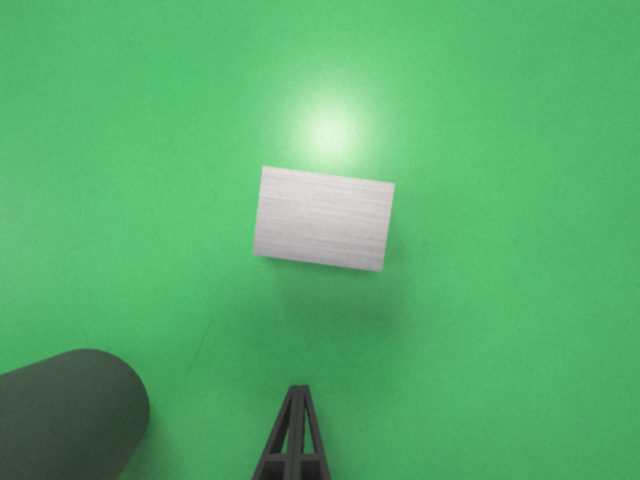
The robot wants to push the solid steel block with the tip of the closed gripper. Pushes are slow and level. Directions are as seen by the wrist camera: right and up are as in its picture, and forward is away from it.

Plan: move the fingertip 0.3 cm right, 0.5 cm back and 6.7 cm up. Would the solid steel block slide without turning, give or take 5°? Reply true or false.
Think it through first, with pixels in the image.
The push goes from (299, 392) to (308, 201).
In the image, it goes mostly up.
The center of mass is at (322, 218).
The push's line passes left of the center of mass.
Pushing up, left of the center of mass, turns it clockwise.
Answer: false

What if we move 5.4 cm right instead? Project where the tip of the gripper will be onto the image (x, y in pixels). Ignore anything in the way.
(452, 392)
